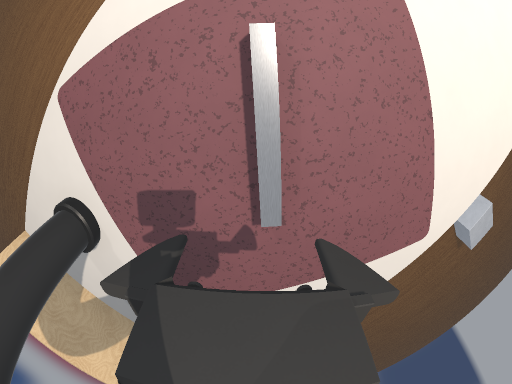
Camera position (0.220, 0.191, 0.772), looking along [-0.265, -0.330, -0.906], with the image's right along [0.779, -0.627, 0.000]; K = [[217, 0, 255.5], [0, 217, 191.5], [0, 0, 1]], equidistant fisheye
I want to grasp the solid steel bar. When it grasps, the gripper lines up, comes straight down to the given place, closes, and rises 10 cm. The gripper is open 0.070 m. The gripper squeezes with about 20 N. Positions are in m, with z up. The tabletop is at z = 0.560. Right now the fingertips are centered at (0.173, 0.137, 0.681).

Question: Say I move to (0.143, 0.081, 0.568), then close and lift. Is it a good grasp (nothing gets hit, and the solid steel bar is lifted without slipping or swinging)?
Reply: No

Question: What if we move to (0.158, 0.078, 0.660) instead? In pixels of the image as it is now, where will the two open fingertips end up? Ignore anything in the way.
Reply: (240, 280) and (328, 279)

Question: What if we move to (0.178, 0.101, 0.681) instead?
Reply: (237, 271) and (347, 269)
